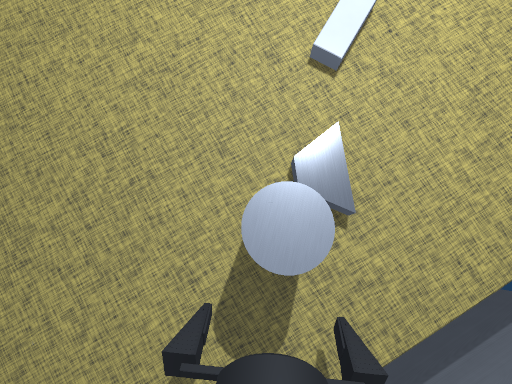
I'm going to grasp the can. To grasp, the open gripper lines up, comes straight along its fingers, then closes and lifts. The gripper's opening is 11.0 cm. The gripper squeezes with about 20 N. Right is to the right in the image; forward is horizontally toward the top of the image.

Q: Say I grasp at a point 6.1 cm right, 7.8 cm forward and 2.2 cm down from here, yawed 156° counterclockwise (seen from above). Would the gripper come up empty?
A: Yes.
